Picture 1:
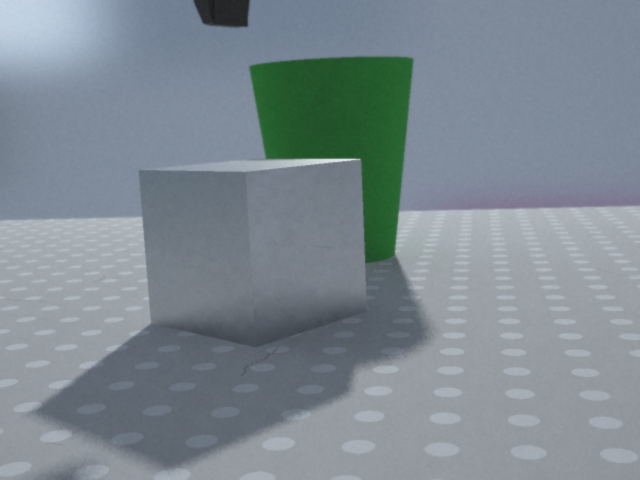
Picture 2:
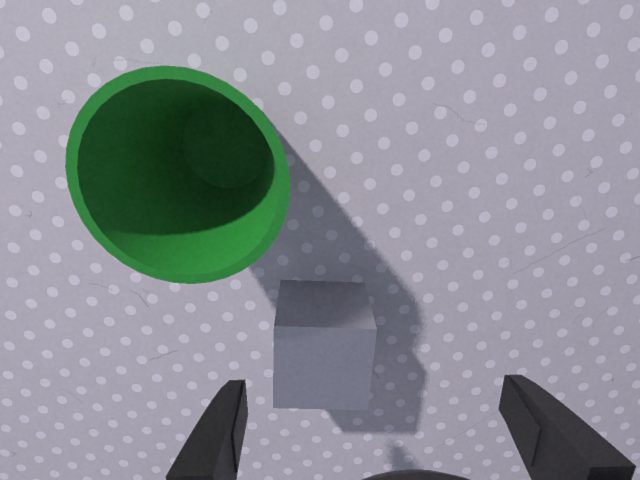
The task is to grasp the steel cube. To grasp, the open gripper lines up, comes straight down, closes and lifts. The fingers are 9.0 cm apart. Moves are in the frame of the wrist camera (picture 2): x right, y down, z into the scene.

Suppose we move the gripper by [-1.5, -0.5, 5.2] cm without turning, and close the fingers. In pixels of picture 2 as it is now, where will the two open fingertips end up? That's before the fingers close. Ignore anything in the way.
[233, 344] and [422, 341]

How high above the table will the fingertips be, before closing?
4.0 cm

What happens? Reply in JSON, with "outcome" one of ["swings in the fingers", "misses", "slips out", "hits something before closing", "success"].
{"outcome": "success"}
